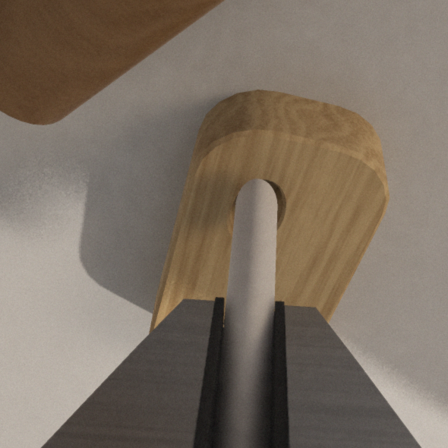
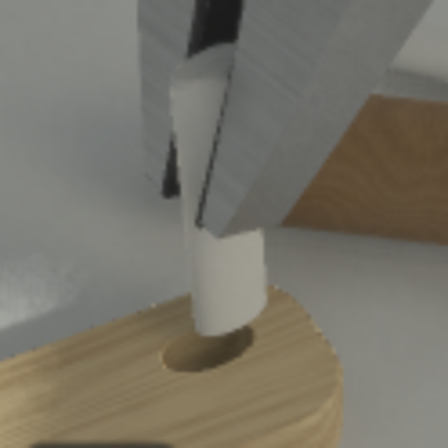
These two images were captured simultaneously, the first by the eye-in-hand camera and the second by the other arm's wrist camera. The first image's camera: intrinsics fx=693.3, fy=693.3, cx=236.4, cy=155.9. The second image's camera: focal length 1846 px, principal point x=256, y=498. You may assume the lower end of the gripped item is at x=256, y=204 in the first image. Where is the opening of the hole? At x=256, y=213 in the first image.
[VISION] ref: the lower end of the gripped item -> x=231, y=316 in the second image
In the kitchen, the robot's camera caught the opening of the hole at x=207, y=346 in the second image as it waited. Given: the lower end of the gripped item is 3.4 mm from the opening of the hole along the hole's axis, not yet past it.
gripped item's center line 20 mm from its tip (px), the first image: x=250, y=295
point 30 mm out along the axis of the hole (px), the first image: x=248, y=351
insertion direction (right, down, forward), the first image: [0.06, -0.62, 0.79]
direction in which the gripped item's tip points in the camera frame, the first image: [0.07, -0.63, 0.77]
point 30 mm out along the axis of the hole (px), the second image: x=197, y=209
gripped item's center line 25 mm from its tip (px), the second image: x=221, y=203
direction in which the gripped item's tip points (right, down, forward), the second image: [0.05, 0.62, 0.78]
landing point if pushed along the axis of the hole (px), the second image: x=232, y=331
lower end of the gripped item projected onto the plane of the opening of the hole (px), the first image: x=257, y=192
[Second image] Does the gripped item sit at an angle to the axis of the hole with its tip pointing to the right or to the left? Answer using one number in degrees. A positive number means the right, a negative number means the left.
1
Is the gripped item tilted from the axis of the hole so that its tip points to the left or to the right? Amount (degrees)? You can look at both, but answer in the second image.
1° right
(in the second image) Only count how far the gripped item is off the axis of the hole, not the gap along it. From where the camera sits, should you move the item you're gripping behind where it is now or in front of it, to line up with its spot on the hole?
In front
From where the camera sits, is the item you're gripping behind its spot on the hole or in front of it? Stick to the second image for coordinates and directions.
Behind
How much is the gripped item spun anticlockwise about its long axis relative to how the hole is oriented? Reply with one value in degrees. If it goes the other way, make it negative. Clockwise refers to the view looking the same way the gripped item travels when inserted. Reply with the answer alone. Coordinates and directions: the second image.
12
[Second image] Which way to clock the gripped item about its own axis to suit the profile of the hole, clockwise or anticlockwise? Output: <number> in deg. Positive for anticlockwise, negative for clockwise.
-12
